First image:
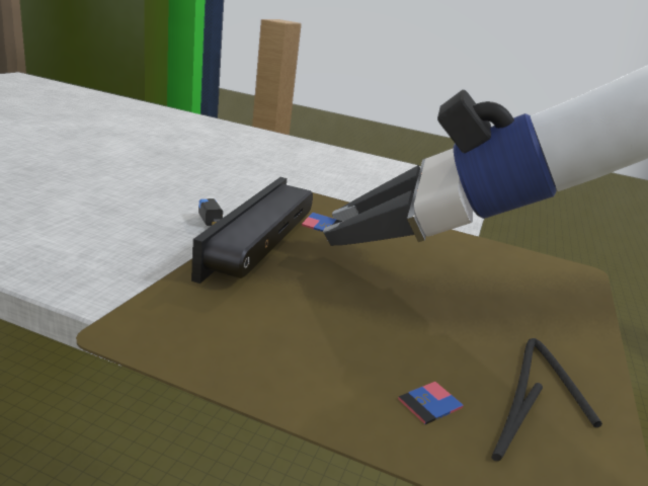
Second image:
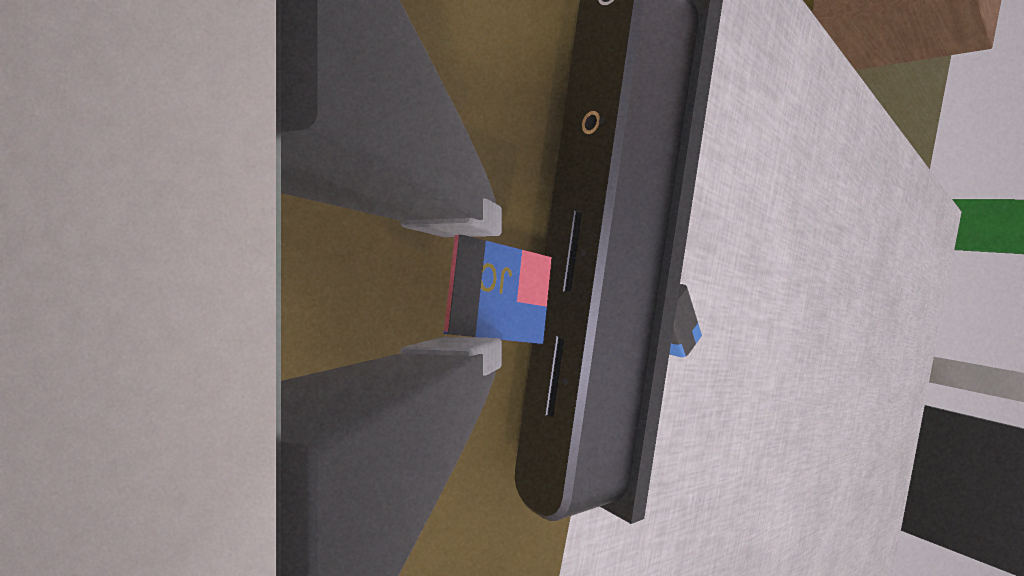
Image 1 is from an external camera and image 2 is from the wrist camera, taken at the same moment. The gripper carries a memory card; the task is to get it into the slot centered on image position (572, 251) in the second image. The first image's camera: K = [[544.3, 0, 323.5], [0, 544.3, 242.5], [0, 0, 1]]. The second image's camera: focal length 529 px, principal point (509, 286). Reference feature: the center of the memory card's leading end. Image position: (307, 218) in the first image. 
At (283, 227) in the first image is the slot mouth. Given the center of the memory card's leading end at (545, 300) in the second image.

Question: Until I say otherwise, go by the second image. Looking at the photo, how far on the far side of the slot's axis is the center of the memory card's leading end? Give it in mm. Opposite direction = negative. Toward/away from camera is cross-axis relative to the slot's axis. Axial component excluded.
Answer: -6.5

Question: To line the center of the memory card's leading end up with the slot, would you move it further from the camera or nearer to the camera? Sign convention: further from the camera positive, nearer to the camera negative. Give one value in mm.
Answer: +6.5

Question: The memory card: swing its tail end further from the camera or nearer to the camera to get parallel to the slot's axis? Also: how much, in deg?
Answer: nearer, 1°

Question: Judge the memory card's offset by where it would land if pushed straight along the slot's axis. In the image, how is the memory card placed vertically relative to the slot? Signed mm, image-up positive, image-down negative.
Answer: -15.0 mm

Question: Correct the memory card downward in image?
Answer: No

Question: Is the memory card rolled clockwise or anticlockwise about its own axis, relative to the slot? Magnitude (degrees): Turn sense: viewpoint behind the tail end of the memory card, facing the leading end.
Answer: anticlockwise, 7°

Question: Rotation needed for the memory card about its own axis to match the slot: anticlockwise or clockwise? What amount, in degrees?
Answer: clockwise, 7°

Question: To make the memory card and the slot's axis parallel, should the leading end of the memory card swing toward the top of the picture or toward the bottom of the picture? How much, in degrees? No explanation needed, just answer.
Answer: up, 4°

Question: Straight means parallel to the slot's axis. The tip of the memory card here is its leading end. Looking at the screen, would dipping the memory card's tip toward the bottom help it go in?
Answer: No
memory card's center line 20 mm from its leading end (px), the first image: (327, 224)
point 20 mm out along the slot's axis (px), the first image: (304, 232)
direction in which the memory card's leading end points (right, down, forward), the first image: [-0.92, -0.28, 0.27]
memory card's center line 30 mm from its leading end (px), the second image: (458, 284)
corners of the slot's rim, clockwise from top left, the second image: (575, 211), (581, 211), (570, 291), (563, 290)
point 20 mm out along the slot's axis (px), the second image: (525, 243)
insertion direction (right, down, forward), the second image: [0.74, 0.07, 0.67]
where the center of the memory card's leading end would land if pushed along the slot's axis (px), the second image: (582, 302)
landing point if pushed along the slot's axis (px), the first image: (290, 214)
